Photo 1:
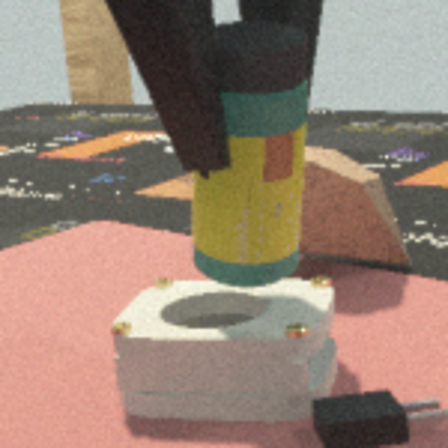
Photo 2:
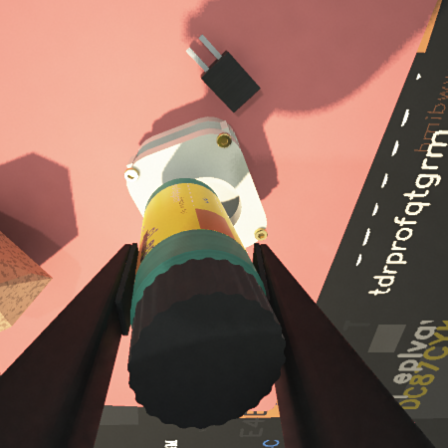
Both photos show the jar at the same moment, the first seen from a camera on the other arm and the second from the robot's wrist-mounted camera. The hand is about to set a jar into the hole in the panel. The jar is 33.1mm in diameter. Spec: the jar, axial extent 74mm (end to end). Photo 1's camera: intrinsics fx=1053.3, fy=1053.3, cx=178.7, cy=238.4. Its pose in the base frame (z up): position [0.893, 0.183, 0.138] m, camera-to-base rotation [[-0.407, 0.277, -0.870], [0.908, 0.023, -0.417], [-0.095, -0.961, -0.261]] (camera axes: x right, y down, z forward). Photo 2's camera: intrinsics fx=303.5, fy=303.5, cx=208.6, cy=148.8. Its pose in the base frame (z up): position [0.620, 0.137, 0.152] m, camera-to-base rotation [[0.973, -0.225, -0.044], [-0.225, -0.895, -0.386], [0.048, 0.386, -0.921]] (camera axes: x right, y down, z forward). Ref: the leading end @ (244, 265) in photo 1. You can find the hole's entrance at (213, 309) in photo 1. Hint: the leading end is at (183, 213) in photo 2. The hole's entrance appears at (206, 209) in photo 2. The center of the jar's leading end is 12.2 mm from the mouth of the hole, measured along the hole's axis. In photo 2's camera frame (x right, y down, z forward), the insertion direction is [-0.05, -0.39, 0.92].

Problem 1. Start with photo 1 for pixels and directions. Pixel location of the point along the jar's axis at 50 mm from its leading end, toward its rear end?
(249, 115)
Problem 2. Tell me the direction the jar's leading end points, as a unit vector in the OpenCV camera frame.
[0.00, 0.89, 0.45]
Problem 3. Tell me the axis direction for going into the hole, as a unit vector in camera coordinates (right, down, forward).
[0.10, 0.96, 0.26]
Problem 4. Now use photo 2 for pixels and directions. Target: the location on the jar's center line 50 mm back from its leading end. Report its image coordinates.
(196, 286)
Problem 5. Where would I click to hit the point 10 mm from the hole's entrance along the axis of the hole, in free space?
(206, 221)
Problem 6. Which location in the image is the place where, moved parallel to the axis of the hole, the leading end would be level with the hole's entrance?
(184, 198)
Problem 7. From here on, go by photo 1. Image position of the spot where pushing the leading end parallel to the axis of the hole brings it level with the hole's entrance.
(248, 301)
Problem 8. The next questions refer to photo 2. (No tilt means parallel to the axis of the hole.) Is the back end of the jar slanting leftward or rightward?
It slants rightward.
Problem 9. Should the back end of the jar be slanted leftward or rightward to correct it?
It should be slanted leftward.
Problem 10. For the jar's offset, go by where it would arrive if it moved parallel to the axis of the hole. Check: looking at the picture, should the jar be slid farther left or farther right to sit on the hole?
Farther right
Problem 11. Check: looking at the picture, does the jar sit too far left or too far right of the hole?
Too far left
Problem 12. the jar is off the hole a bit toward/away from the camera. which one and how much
toward, 6 mm
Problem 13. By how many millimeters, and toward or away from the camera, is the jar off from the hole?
6 mm toward the camera.
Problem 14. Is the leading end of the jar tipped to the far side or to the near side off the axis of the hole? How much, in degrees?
Far side, 11°
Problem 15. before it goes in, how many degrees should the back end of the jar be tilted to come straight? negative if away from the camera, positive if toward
-11°
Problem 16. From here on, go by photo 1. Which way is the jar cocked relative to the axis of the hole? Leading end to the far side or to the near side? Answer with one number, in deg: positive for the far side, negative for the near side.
12
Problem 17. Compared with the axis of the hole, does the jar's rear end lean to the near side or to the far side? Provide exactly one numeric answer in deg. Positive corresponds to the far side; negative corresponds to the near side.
-12
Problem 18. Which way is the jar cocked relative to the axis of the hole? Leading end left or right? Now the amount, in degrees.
Left, 6°
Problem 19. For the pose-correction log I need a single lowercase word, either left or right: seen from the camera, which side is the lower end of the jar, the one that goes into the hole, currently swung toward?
left
